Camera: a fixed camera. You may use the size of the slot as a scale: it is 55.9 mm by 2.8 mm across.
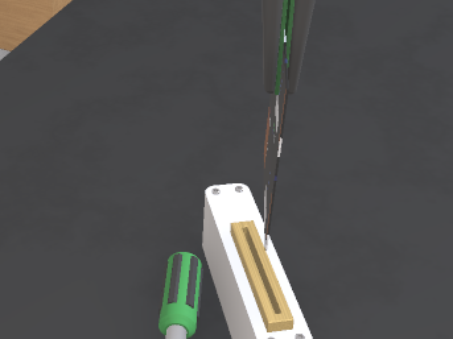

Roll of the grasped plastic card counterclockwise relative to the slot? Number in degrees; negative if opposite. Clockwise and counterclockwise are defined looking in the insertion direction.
-15
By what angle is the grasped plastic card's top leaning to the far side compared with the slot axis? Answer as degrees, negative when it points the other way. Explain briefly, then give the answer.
Tip at [264, 202]
50 mm back along its center line: [275, 116]
If it were straight, that would be at [274, 106]
The difference has a component of 8.5 px to the near side
At about 1.38 px/mm, that's 8.5 / 1.38 = 6.2 mm
Its top leans asin(6.2 / 50) = 7° that way, so its tip points to the far side
Answer: -7
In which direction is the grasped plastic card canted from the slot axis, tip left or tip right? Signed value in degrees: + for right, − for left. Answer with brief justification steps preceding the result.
Tip at [264, 202]
50 mm back along its center line: [275, 116]
If it were straight, that would be at [274, 106]
The difference has a component of 1.8 px right
At about 2.53 px/mm, that's 1.8 / 2.53 = 0.7 mm
Its top leans asin(0.7 / 50) = 1° that way, so its tip points left
Answer: -1
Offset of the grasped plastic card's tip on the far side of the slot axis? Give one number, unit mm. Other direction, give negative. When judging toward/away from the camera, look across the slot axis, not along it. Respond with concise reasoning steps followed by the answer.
Tip at [264, 202], slot at [260, 267]
Gap along the axis ≈ 36.7 mm
Pushed straight in, it lands at [258, 263]
Its miss has a component of 3.2 px to the far side
Scale that way ≈ 1.54 px/mm
Offset = 3.2 / 1.54 = 2.1 mm
Answer: 2.1
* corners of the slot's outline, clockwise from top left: [241, 227], [247, 226], [281, 312], [275, 313]
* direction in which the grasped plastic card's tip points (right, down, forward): [0.00, 0.77, 0.64]
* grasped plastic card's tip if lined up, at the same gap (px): [267, 205]
